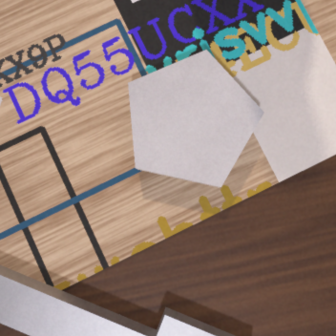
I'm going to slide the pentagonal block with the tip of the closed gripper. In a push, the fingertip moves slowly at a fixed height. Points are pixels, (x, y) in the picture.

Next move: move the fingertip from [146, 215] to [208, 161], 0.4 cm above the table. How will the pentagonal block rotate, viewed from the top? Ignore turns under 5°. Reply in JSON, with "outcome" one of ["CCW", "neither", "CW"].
{"outcome": "CCW"}
